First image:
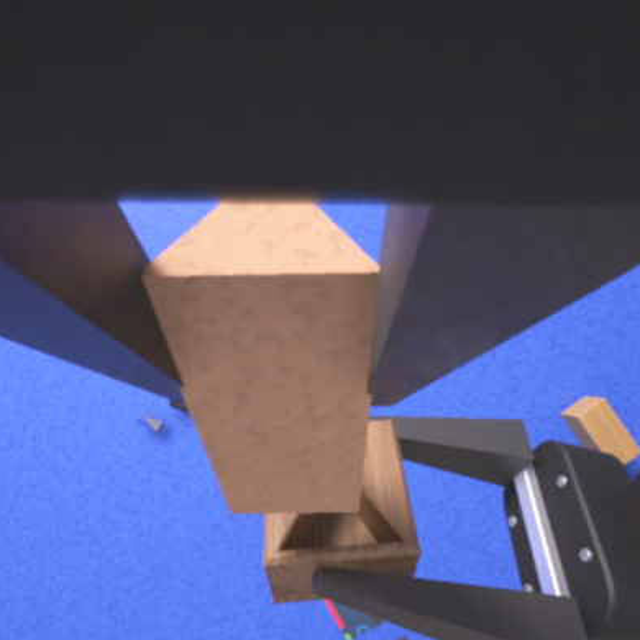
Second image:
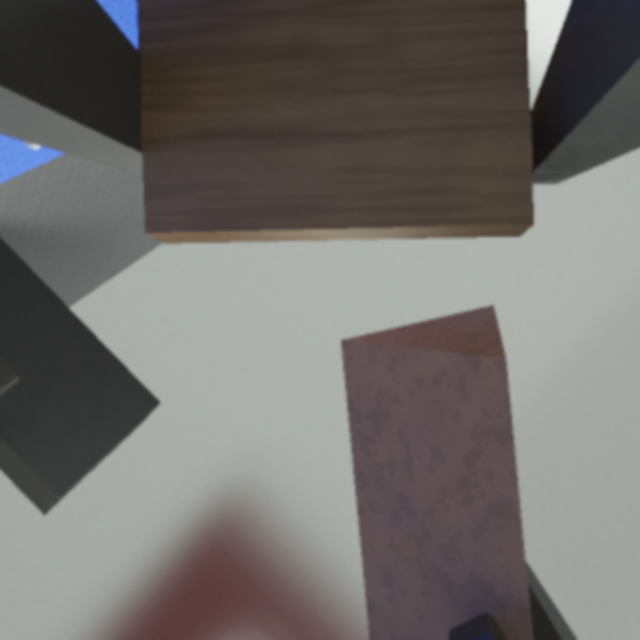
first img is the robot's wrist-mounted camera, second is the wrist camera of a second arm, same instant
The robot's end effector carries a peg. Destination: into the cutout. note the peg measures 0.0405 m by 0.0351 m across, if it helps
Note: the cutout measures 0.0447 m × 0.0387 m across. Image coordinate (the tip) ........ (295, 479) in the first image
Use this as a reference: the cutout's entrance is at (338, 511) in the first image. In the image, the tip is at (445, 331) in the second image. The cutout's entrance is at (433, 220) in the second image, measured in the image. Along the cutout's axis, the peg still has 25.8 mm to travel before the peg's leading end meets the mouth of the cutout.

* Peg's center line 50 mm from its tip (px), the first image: (284, 388)
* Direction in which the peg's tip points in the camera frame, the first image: [0.01, 0.60, 0.80]
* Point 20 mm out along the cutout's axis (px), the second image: (437, 323)
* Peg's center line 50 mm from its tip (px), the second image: (467, 558)
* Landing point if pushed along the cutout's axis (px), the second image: (441, 213)
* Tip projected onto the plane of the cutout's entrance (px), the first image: (299, 515)

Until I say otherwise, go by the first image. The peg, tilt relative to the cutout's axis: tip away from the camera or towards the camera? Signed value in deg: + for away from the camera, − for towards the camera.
3

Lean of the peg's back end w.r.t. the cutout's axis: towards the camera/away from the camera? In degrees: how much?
Towards, 3°

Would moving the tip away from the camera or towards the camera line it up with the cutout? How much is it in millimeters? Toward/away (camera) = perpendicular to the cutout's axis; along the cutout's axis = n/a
Away, 1 mm

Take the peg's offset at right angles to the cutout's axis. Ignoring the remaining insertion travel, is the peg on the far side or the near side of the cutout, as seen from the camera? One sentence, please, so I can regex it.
It is on the near side.

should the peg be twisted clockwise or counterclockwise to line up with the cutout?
counterclockwise

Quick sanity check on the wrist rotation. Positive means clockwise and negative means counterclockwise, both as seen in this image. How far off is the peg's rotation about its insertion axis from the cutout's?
3°
